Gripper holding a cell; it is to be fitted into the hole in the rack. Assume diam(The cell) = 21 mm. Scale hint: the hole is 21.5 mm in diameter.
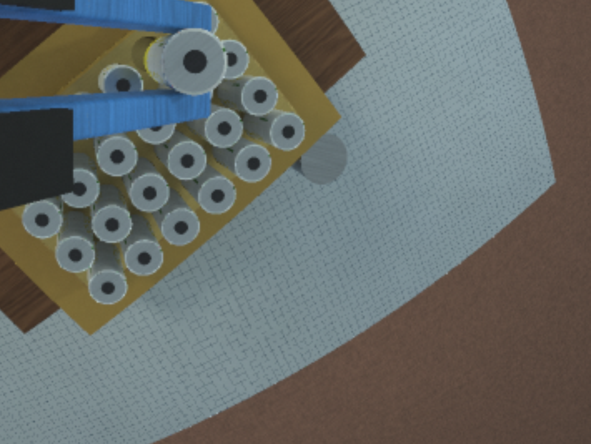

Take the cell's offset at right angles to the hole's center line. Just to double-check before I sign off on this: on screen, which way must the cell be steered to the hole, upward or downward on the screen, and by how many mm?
Upward, 3.7 mm
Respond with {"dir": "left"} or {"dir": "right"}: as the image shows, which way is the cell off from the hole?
{"dir": "left"}
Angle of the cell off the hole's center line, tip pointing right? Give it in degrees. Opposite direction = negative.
3
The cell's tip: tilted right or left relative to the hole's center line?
Right
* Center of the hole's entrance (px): (149, 54)
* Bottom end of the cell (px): (167, 60)
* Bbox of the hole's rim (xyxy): [131, 36, 166, 71]
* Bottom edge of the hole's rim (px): (149, 71)
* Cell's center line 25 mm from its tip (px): (175, 60)
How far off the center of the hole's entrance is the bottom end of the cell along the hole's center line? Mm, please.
Can't tell exactly from nearly end-on: about 59 to 93 mm. A look from the side would help.
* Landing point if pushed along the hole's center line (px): (142, 60)
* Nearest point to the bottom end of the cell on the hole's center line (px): (176, 51)
